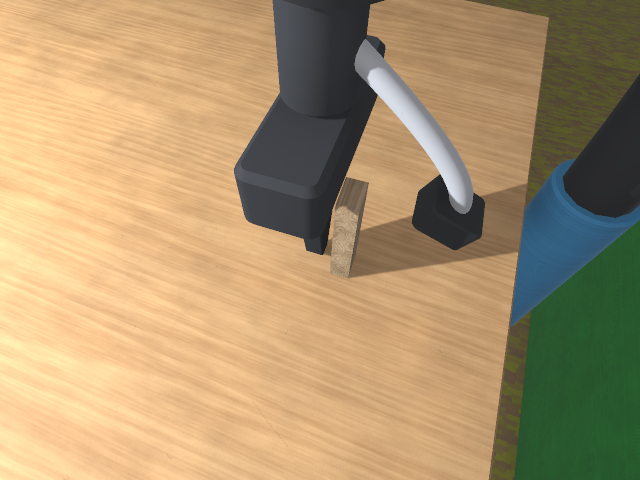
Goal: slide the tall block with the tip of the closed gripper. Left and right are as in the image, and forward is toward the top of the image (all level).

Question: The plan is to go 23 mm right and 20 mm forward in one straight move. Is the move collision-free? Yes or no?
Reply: No
